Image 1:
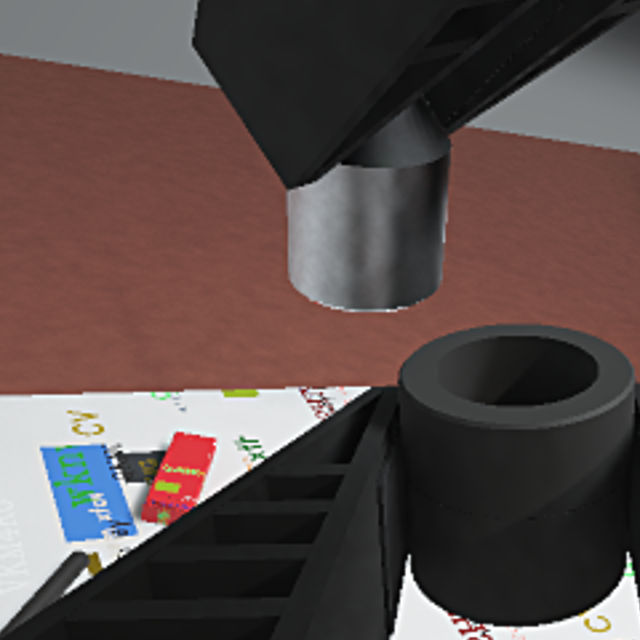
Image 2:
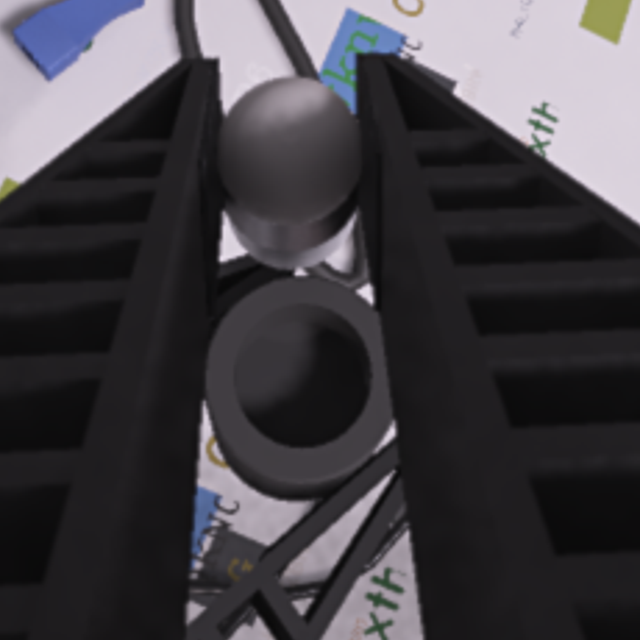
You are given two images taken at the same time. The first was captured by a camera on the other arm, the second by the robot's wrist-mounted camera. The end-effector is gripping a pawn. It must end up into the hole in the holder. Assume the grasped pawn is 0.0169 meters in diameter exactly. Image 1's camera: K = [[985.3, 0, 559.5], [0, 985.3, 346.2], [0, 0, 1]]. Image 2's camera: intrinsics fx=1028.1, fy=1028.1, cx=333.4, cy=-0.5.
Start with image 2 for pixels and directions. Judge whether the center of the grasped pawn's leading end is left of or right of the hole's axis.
left
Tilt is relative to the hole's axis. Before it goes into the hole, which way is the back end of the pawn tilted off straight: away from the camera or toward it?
The back end is tilted 9.6° toward the camera.
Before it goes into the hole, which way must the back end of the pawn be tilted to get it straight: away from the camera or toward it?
The back end must be tilted 9.6° away from the camera.
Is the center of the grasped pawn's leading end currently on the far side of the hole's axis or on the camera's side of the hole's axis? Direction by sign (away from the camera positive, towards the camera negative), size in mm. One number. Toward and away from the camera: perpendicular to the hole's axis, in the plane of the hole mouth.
+19.7
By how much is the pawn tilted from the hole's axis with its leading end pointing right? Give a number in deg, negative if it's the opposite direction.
+0.7
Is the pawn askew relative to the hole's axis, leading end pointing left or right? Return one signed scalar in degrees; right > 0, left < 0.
+0.7
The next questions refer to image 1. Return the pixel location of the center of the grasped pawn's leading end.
(366, 277)
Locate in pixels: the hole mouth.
(517, 368)
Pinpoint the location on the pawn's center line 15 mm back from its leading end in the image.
(369, 150)
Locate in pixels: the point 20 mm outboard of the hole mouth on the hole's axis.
(515, 183)
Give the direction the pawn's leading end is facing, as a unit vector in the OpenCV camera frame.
[-0.12, 0.85, 0.52]
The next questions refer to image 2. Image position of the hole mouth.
(303, 373)
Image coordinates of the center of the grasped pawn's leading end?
(291, 203)
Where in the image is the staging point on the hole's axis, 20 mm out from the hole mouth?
(310, 336)
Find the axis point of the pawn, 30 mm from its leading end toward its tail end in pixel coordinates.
(290, 150)
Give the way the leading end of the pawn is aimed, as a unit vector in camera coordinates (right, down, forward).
[-0.03, 0.37, 0.93]
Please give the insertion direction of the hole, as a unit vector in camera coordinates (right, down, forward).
[-0.06, 0.51, 0.86]
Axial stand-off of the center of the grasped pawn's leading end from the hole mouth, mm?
6.4 mm
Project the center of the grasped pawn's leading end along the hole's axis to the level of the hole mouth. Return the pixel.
(290, 219)
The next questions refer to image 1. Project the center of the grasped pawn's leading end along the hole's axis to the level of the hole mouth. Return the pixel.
(370, 329)
